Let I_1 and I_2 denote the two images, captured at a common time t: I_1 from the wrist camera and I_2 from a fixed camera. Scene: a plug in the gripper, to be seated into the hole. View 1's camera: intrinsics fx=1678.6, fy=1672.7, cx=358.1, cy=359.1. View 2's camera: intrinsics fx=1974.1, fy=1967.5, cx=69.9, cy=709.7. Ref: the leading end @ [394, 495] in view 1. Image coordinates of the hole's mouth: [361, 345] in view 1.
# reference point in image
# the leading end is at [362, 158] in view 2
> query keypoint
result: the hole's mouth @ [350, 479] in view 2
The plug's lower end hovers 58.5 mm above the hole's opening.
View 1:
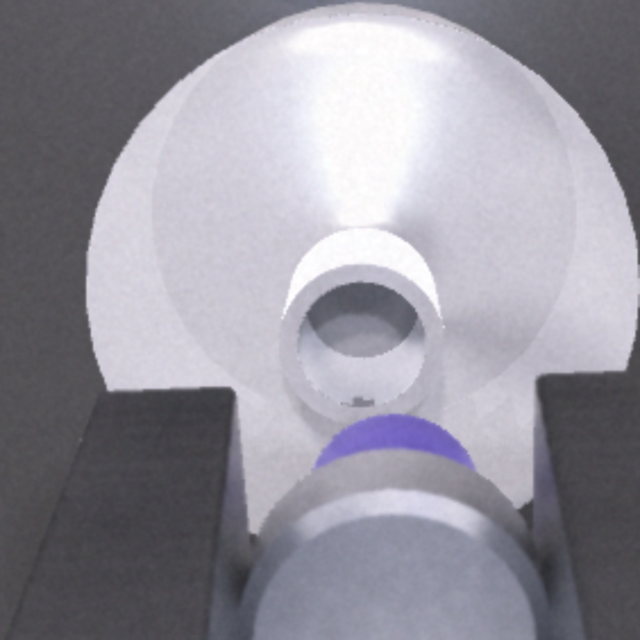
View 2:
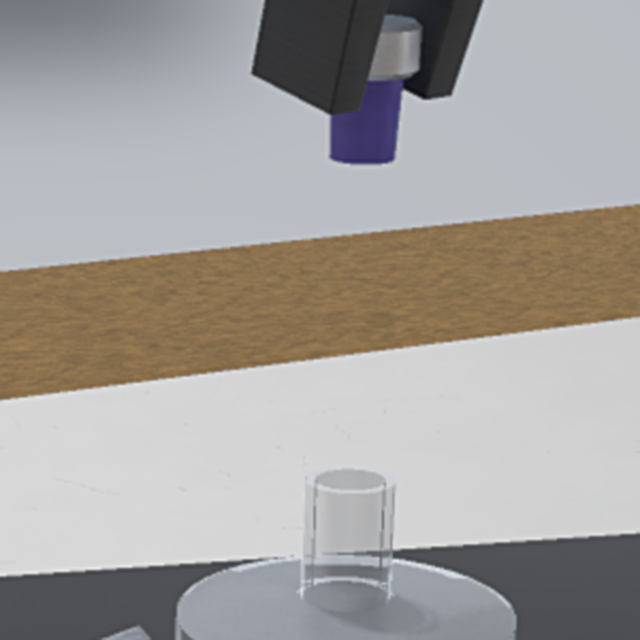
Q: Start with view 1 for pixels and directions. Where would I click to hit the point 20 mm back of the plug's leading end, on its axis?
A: [394, 619]
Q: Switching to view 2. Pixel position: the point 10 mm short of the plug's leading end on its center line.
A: [365, 100]
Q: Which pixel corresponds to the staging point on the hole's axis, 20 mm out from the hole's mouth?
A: [354, 375]
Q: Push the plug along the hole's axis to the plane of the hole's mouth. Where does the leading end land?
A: [348, 473]
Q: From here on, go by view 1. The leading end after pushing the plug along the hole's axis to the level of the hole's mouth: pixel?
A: [385, 319]
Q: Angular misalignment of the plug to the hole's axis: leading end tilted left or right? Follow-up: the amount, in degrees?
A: Right, 0.8 deg
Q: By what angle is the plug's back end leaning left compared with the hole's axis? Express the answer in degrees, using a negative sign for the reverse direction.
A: 0.8
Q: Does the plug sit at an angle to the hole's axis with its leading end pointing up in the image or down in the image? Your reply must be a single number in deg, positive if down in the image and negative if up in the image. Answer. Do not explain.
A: -2.6
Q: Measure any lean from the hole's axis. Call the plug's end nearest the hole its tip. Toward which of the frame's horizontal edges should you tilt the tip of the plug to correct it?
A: Toward the bottom edge
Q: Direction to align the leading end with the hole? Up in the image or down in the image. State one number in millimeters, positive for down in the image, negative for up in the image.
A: 3
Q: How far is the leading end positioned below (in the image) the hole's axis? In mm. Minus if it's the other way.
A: -3
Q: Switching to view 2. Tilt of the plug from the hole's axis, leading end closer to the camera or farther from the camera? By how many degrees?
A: Farther, 2.4 deg
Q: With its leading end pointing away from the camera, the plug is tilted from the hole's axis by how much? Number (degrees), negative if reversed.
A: 2.4
